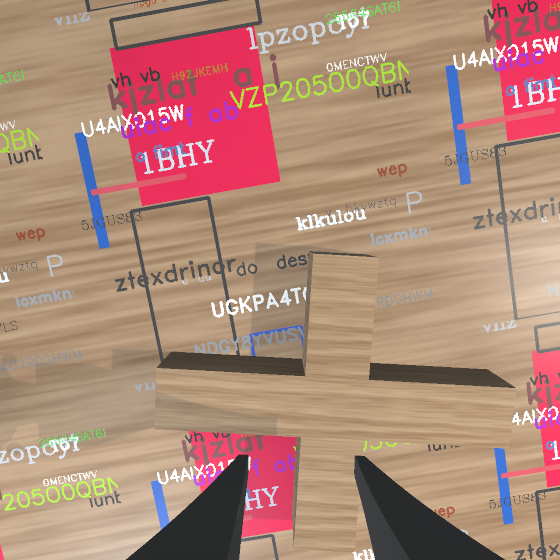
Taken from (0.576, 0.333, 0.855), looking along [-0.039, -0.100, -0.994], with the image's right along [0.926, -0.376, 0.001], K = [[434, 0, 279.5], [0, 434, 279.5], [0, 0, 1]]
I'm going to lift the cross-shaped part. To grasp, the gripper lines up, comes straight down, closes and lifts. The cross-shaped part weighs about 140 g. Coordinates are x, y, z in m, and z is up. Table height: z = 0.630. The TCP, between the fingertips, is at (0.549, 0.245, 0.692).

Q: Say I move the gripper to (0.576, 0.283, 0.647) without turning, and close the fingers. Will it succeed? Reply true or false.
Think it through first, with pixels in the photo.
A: Open fingertips: (275, 328) and (361, 329)
Their height above the table: 0.017 m
Way in: a finger hits the cross-shaped part at (365, 327).
Answer: false

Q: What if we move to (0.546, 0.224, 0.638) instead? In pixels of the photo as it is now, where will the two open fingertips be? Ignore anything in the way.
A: (264, 448) and (344, 449)

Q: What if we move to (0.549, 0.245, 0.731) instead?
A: (239, 532) and (376, 533)

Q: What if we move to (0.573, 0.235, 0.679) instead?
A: (311, 448) and (410, 449)

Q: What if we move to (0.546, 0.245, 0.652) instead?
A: (247, 423) and (333, 424)

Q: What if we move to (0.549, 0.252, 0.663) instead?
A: (247, 417) and (338, 418)

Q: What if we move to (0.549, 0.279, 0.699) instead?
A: (212, 394) and (325, 396)

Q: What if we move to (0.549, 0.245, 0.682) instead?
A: (250, 451) and (350, 452)
